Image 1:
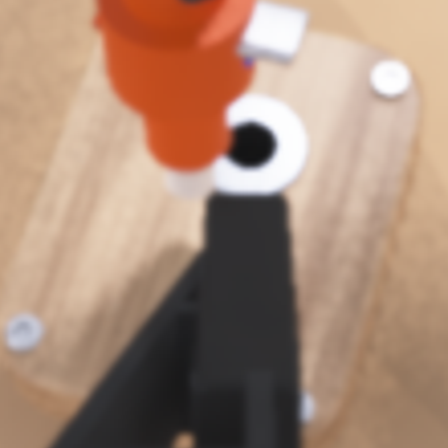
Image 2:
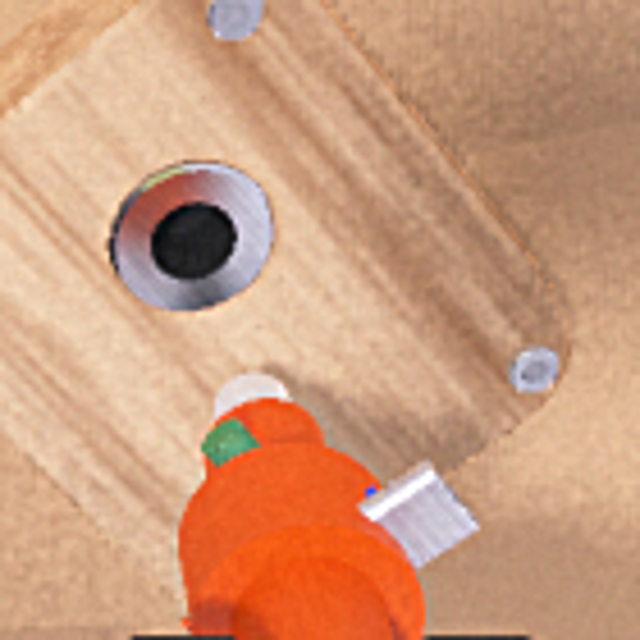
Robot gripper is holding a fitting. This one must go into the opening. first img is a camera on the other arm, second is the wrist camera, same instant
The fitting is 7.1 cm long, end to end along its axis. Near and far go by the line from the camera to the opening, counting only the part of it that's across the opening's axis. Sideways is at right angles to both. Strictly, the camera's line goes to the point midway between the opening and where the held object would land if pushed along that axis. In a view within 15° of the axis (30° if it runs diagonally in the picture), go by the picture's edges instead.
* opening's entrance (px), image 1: [250, 145]
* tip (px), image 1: [190, 178]
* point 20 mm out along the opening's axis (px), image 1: [246, 69]
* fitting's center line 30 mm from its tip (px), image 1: [178, 26]
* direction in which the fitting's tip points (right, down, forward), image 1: [0.01, 0.54, 0.84]
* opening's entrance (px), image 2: [193, 242]
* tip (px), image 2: [251, 404]
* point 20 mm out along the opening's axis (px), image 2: [238, 352]
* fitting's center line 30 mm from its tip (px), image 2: [296, 577]
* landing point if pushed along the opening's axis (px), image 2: [228, 349]
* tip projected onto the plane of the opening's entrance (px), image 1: [195, 211]

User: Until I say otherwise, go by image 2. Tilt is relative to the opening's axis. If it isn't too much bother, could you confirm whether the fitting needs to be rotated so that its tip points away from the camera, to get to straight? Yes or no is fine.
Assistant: No

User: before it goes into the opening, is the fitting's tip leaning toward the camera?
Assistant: no

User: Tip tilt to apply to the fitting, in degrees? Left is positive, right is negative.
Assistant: +3°

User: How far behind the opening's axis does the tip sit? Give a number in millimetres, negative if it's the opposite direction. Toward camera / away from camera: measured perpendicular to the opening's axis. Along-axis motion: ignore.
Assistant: 11.5

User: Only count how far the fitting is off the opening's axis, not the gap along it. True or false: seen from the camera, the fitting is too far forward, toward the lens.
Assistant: False

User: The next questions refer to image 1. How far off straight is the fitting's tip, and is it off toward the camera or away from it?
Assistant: 7°, toward the camera

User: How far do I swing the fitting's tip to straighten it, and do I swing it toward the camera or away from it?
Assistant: 7°, away from the camera
